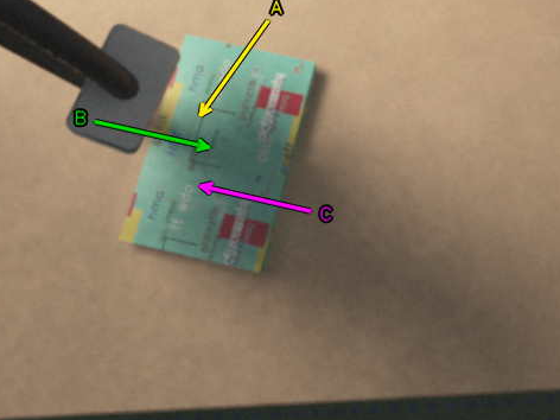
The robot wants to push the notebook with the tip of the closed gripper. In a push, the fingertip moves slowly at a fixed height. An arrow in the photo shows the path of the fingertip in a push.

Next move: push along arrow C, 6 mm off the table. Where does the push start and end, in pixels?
From [309, 211] to [201, 186]

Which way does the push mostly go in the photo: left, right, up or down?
left

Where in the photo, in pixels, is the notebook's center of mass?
[223, 149]

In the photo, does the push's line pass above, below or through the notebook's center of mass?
Below it

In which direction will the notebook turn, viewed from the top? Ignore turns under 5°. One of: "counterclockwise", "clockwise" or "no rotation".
clockwise
